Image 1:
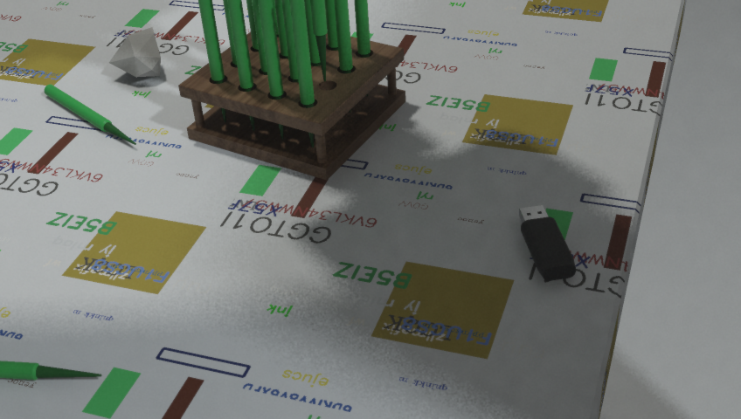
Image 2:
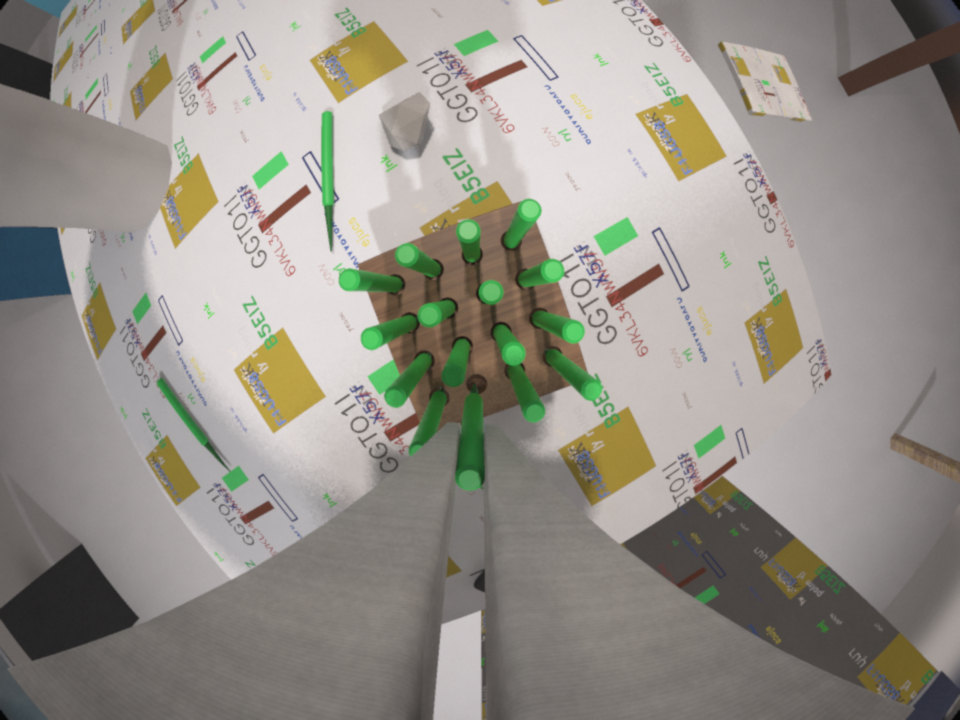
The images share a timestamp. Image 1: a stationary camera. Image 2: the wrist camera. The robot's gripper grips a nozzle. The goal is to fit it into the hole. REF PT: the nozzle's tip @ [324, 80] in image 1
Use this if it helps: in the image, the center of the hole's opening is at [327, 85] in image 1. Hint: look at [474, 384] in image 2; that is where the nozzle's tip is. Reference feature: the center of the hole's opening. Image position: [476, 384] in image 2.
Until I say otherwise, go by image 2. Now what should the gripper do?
It's lined up and straight, so slide it straight in.
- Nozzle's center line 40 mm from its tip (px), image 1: [318, 12]
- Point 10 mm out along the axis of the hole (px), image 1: [326, 68]
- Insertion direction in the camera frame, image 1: [0.06, 0.79, 0.61]
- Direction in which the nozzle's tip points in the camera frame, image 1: [0.05, 0.79, 0.61]
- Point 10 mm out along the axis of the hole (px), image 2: [476, 389]
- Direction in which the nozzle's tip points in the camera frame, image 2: [0.00, -0.18, 0.98]
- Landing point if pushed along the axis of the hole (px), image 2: [474, 382]
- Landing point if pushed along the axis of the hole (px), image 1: [325, 85]
